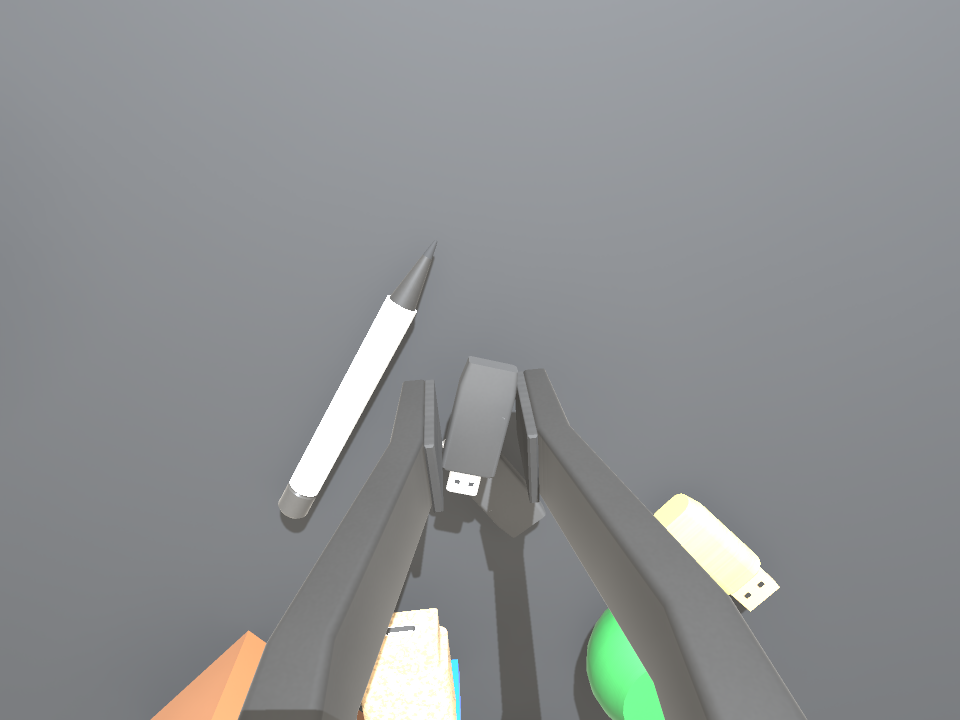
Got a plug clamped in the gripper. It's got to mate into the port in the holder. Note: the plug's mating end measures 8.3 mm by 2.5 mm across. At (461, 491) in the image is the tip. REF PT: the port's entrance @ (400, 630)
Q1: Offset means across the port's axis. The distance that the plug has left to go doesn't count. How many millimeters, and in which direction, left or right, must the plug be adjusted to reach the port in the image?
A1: 21 mm, left

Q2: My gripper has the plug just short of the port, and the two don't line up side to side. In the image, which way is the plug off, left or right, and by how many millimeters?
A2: Right, 21 mm

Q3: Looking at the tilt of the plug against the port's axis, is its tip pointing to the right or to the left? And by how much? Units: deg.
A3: Left, 18 degrees

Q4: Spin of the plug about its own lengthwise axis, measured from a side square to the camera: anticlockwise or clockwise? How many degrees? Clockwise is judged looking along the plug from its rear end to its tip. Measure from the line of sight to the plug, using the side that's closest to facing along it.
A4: Anticlockwise, 8 degrees

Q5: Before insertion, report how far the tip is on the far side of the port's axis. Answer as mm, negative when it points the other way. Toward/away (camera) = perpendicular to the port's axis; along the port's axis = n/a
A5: +2

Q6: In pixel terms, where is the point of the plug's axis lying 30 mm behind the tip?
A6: (487, 386)

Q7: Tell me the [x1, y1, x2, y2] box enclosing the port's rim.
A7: [384, 625, 415, 635]

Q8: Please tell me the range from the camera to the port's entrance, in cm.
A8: 18.6 cm

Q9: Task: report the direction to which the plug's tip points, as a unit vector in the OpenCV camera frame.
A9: [-0.23, 0.93, 0.29]

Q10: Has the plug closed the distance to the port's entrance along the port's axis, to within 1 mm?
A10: No

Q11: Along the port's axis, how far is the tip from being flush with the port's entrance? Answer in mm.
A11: 38 mm

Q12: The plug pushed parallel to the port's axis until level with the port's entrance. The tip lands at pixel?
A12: (474, 612)

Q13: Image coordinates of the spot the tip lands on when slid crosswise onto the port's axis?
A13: (381, 507)

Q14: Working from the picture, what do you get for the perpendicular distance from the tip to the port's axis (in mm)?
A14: 21 mm
